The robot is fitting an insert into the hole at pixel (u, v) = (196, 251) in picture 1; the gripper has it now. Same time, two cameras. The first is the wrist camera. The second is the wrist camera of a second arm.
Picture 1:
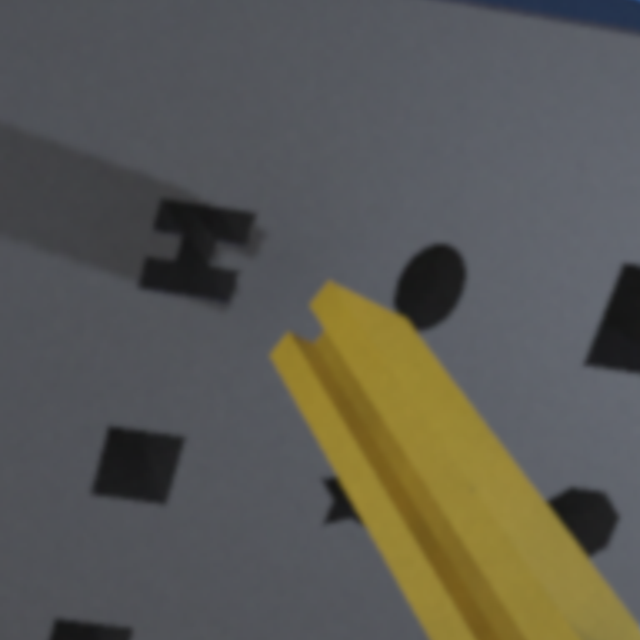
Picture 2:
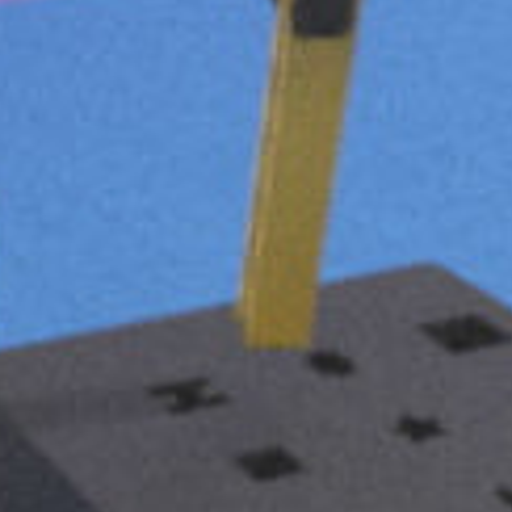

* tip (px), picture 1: (335, 334)
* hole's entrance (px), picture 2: (188, 395)
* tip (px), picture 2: (271, 333)
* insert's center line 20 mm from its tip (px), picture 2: (287, 223)
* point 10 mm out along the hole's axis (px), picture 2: (188, 339)
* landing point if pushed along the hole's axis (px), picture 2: (269, 387)
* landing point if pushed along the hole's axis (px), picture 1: (304, 297)

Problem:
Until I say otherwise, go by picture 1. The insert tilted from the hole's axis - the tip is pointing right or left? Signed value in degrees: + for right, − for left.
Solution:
-1

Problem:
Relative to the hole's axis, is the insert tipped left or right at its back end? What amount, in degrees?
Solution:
1° right

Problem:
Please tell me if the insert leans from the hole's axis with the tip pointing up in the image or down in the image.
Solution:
up

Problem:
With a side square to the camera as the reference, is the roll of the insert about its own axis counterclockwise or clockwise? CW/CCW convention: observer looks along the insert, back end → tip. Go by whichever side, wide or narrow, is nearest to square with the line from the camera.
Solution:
counterclockwise

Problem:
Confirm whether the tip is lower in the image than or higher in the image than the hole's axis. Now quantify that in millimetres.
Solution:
5.6 mm lower

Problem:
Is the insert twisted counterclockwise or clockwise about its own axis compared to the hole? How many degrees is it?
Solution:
18° clockwise

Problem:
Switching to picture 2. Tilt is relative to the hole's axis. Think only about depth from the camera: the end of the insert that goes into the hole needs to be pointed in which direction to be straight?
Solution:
Toward the camera

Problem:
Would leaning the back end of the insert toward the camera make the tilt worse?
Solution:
Yes
